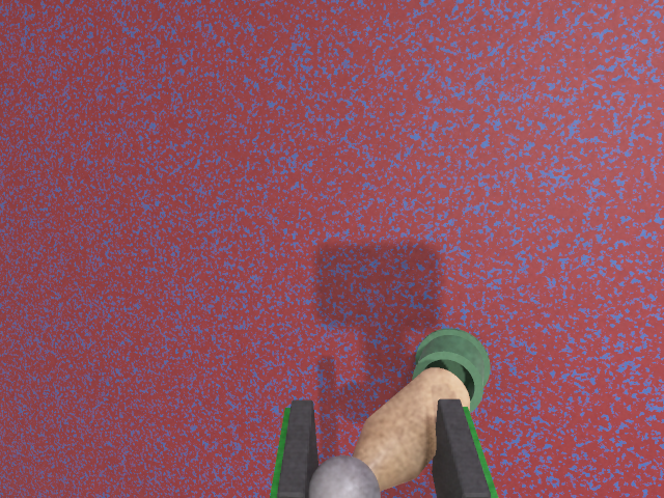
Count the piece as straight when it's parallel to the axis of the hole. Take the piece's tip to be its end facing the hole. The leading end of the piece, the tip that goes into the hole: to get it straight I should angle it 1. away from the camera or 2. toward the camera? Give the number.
1

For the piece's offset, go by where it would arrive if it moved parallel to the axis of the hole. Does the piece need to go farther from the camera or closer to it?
Farther from the camera, by 3.0 mm.

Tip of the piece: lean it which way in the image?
Left
